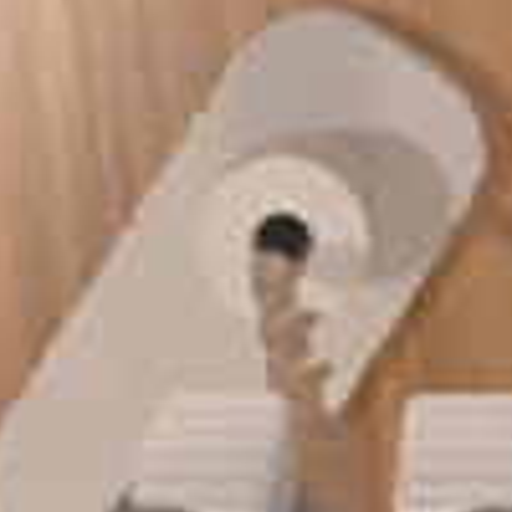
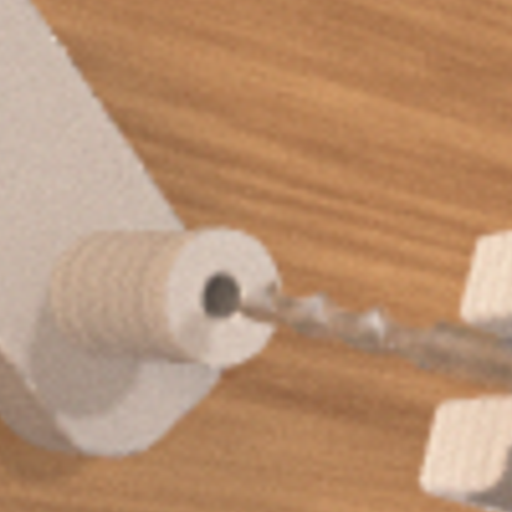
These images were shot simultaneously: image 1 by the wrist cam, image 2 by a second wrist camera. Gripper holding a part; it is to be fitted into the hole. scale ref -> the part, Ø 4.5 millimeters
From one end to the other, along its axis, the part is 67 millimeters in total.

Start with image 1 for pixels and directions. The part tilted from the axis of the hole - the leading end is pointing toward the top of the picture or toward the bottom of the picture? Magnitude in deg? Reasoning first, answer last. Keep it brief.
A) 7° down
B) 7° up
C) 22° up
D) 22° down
Leading end at (277, 267)
30 mm back along its center line: (306, 403)
If it were straight, that would be at (240, 343)
The difference has a component of 61.9 px toward the bottom of the picture
At about 15.74 px/mm, that's 61.9 / 15.74 = 3.9 mm
Its tail end leans asin(3.9 / 30) = 7° that way, so its leading end points toward the top of the picture
So: B
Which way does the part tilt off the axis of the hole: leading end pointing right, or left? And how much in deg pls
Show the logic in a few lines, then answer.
Leading end at (277, 267)
30 mm back along its center line: (306, 403)
If it were straight, that would be at (240, 343)
The difference has a component of 65.5 px right
At about 15.84 px/mm, that's 65.5 / 15.84 = 4.1 mm
Its tail end leans asin(4.1 / 30) = 8° that way, so its leading end points left
So: left, 8°
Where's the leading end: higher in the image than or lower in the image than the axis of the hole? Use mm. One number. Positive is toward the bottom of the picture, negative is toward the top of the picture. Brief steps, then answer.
Leading end at (277, 267), hole at (281, 241)
Gap along the axis ≈ 6.9 mm
Pushed straight in, it lands at (284, 253)
Its miss has a component of 12.1 px toward the bottom of the picture
Scale that way ≈ 12.46 px/mm
Offset = 12.1 / 12.46 = 1.0 mm
So: +1.0
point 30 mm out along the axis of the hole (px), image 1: (247, 308)
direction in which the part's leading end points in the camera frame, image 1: [-0.17, -0.15, 0.97]
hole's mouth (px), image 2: (224, 297)
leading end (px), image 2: (255, 298)
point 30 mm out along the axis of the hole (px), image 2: (413, 304)
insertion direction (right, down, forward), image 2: [-0.69, 0.01, 0.72]
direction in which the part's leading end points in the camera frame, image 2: [-0.56, -0.08, 0.82]
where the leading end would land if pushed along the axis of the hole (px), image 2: (215, 296)
